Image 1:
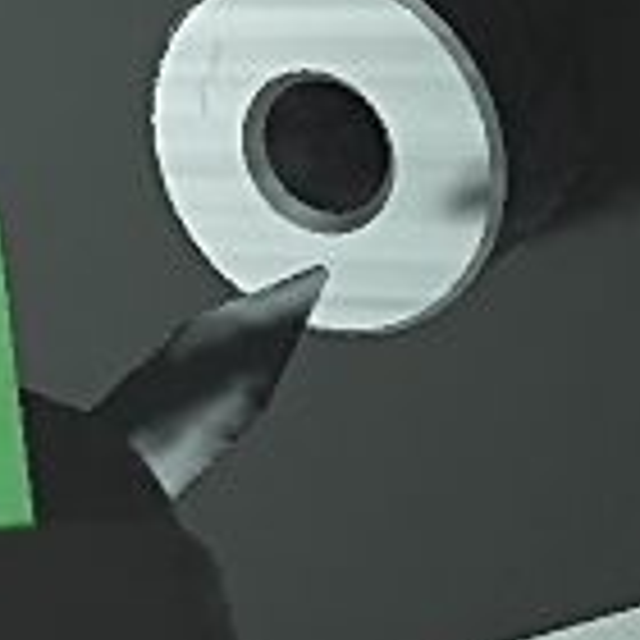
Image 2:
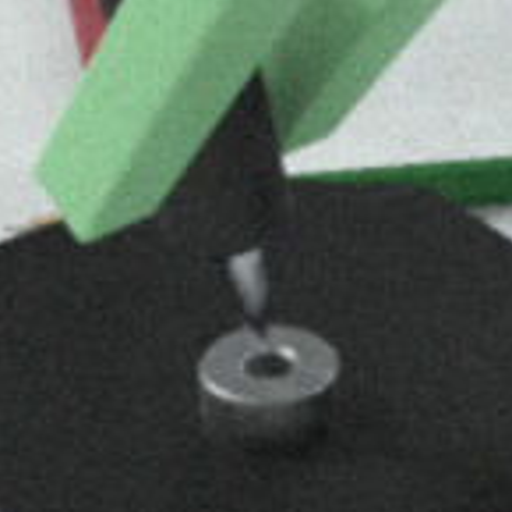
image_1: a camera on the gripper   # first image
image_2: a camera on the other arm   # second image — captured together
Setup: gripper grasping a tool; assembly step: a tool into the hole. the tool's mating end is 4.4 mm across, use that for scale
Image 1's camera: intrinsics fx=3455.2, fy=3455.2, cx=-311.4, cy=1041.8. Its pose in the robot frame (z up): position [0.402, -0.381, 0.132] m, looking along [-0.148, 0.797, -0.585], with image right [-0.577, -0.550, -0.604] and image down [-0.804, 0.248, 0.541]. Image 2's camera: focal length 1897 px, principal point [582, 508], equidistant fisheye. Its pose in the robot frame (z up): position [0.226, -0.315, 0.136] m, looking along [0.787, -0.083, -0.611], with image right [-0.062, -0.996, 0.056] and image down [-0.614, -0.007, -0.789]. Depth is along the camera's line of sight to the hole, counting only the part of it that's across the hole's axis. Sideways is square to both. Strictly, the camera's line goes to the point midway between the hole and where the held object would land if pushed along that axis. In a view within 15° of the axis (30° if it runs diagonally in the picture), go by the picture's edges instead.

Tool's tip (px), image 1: [322, 271]
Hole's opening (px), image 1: [317, 153]
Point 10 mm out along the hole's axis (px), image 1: [179, 261]
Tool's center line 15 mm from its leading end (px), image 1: [83, 502]
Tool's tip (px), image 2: [264, 351]
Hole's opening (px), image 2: [268, 361]
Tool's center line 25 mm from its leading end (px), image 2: [210, 150]
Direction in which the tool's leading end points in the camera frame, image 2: [0.11, 0.73, 0.68]
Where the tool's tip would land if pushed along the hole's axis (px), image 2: [266, 380]
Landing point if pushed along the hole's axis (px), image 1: [370, 232]
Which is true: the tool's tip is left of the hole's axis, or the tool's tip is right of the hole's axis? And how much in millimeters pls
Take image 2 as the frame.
0 mm
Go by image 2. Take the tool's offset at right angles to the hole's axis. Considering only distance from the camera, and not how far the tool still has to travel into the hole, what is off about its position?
It is too close to the camera
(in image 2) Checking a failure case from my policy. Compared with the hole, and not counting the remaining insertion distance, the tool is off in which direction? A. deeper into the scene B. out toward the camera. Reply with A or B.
B
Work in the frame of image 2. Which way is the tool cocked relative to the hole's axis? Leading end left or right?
Right
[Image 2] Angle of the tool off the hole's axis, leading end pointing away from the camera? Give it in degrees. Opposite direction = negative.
4
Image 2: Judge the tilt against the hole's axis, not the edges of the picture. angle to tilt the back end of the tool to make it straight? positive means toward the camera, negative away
-4°
